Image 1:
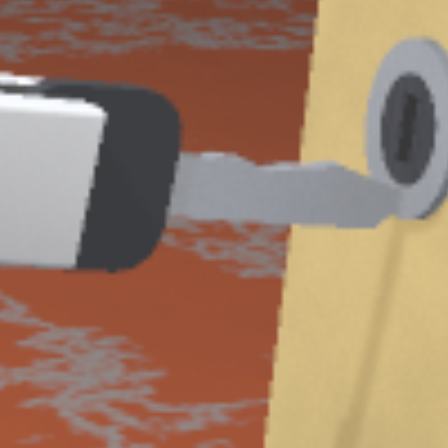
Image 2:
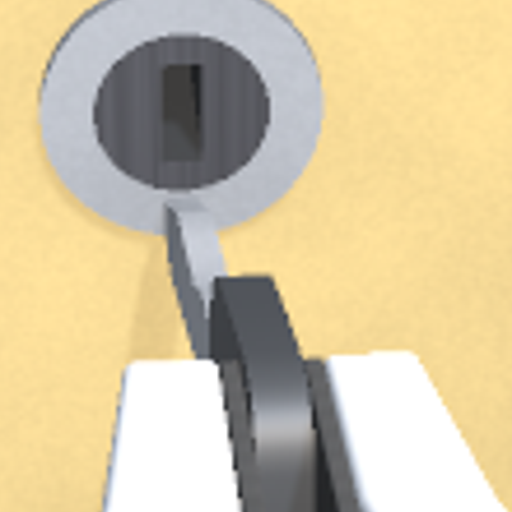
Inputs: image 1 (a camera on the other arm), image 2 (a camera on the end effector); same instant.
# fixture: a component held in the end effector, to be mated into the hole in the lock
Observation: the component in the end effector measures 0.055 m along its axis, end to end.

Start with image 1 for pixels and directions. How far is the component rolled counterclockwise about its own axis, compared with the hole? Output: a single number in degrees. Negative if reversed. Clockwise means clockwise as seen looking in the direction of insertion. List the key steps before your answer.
Across its leading end, its midline runs from (392, 206) to (397, 188)
Matched to the hole, that would run from (392, 206) to (397, 188)
So it's rolled about 0°
Answer: 0

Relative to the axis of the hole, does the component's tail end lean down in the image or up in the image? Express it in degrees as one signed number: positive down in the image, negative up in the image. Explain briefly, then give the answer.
Leading end at (394, 197)
30 mm back along its center line: (188, 183)
If it were straight, that would be at (178, 205)
The difference has a component of 22.1 px up in the image
At about 8.2 px/mm, that's 22.1 / 8.2 = 2.7 mm
Its tail end leans asin(2.7 / 30) = 5° that way, so its leading end points down in the image
Answer: -5

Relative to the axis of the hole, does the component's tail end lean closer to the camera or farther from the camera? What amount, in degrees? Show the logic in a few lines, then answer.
Leading end at (394, 197)
30 mm back along its center line: (188, 183)
If it were straight, that would be at (178, 205)
The difference has a component of 8.7 px closer to the camera
At about 3.34 px/mm, that's 8.7 / 3.34 = 2.6 mm
Its tail end leans asin(2.6 / 30) = 5° that way, so its leading end points farther from the camera
Answer: Closer, 5°

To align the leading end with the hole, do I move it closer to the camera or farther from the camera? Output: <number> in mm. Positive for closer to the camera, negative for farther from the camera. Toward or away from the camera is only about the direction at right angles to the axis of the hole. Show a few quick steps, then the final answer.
Image 1: leading end at (394, 197), hole at (407, 129)
Image 2: leading end at (180, 211), hole at (181, 113)
Let g be the gap along the axis, d the offset away from image 1's camera, and s the offset downward in image 1
s ≈ 8.4 mm
In image 1 it looks 1.4 mm out along the axis: 0.88 g + 0.48 d - 0.01 s = 1.4
In image 2 it looks -1.1 mm across the axis (right is positive): -0.99 d + 0.14 s = -1.1
Solving: g = 0.4 mm, d = 2.3 mm
Answer: 2.3
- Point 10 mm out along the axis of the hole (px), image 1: (335, 132)
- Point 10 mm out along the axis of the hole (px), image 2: (189, 173)
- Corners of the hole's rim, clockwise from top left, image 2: (160, 65), (202, 64), (202, 160), (161, 162)
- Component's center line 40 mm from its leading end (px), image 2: (250, 437)
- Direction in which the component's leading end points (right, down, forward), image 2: [-0.09, -0.41, 0.91]
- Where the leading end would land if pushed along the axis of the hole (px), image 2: (180, 208)
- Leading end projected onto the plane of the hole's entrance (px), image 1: (397, 197)
